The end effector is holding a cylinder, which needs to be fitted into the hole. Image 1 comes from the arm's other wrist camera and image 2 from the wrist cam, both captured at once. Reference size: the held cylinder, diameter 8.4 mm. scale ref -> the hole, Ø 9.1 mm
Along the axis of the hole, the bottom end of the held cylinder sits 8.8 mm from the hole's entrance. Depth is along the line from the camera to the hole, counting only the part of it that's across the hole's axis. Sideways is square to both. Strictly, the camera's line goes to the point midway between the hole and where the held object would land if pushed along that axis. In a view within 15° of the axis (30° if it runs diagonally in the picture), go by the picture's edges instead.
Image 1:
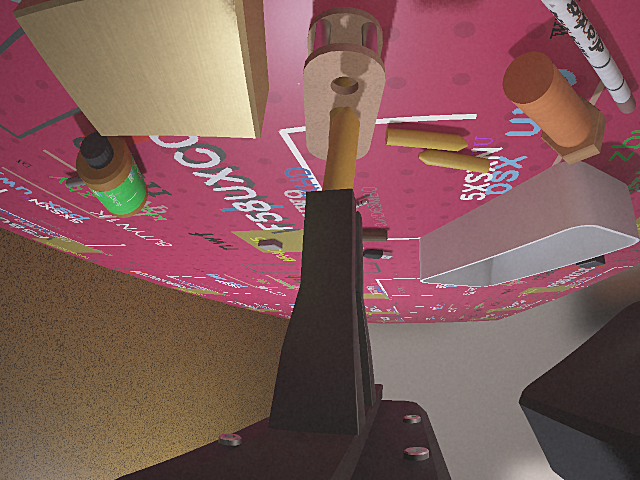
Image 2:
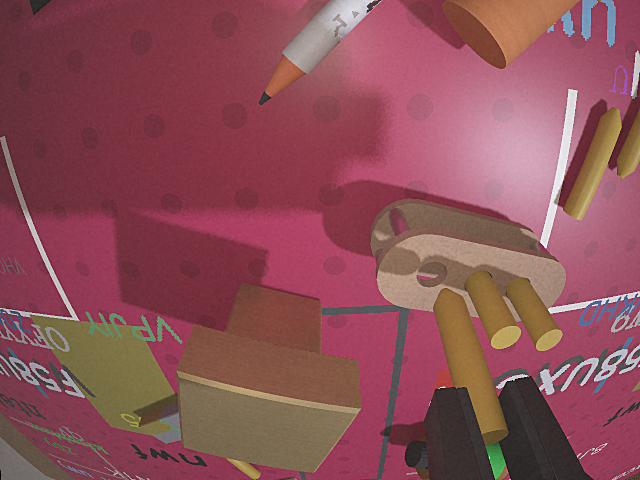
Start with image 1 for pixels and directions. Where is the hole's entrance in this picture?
x=344, y=86
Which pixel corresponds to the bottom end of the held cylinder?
x=347, y=109
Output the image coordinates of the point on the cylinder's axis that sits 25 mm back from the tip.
x=338, y=180
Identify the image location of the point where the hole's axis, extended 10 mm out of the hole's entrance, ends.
x=343, y=110
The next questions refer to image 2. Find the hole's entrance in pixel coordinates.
x=432, y=274
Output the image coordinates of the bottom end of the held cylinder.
x=444, y=291
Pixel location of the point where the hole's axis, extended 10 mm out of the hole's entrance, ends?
x=440, y=297
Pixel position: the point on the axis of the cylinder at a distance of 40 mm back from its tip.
x=486, y=432
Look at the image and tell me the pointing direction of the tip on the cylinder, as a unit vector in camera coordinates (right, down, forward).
[0.00, -0.56, 0.83]
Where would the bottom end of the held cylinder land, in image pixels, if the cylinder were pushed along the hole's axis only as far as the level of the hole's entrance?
x=436, y=271
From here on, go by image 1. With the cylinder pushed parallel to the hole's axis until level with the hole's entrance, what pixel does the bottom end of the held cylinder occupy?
x=348, y=88
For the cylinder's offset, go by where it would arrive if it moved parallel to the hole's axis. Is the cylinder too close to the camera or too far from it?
Too far
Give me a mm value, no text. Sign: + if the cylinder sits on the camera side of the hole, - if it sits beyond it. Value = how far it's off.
-1.0
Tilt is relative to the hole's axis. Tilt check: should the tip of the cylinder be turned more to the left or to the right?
left
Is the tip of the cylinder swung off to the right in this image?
Yes.
